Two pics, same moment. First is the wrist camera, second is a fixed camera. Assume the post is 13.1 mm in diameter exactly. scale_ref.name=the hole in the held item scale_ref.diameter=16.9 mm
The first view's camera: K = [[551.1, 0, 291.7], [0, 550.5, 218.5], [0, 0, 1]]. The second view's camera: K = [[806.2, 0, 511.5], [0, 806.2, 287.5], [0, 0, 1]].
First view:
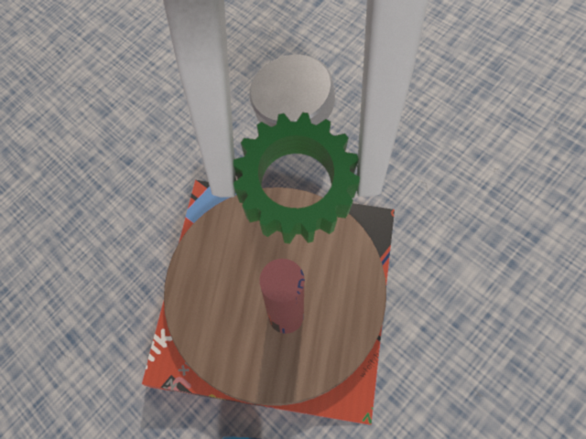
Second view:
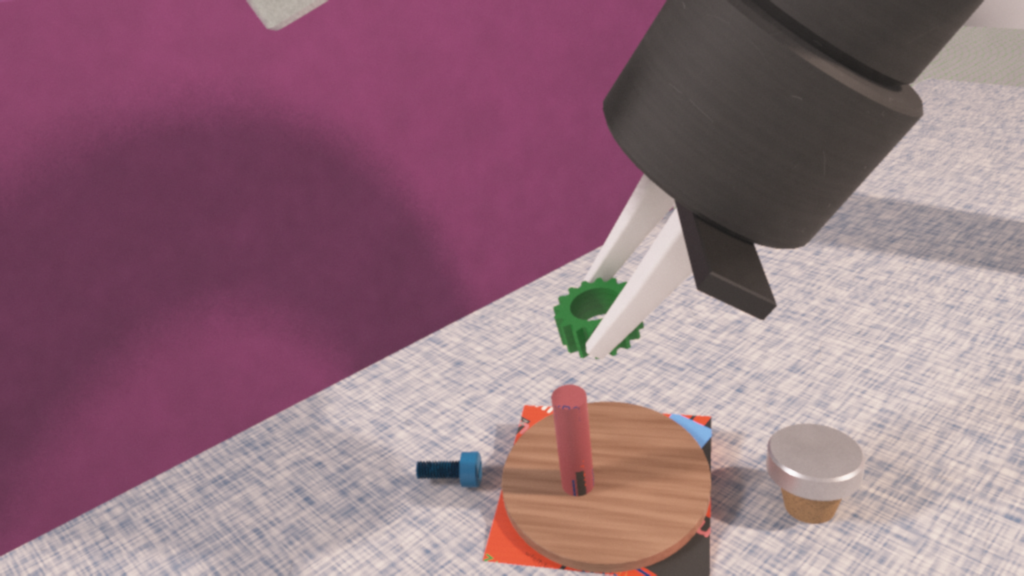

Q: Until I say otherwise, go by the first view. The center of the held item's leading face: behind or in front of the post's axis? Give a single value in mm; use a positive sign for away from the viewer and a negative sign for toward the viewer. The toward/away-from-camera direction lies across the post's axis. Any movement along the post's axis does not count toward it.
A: 13

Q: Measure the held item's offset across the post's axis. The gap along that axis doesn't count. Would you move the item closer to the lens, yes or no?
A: Yes

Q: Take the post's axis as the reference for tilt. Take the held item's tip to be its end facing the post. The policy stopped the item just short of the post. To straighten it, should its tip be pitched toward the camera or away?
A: Its tip should be pitched toward the camera.

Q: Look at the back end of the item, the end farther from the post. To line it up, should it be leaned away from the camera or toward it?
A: Away

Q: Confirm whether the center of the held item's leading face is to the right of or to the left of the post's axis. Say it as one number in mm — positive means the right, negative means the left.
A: 5

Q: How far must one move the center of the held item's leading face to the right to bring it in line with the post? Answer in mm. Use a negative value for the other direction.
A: -5
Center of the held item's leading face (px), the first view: (296, 186)
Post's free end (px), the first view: (282, 280)
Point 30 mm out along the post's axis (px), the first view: (278, 245)
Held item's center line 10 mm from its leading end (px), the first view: (296, 173)
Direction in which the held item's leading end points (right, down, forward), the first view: [0.01, 0.24, 0.97]
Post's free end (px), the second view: (568, 396)
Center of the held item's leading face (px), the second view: (602, 330)
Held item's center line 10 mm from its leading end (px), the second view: (595, 307)
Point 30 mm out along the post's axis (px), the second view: (562, 333)
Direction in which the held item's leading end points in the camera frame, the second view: [0.26, 0.78, 0.56]
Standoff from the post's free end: 34 mm
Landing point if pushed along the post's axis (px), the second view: (607, 402)
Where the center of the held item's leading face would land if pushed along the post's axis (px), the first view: (296, 235)

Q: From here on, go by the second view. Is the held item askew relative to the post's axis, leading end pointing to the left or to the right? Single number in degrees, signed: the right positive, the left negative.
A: 9

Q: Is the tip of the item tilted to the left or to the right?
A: The tip is tilted to the right.

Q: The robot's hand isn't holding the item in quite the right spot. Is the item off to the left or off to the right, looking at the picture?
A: It's off to the right.

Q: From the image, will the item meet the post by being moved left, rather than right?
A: Yes
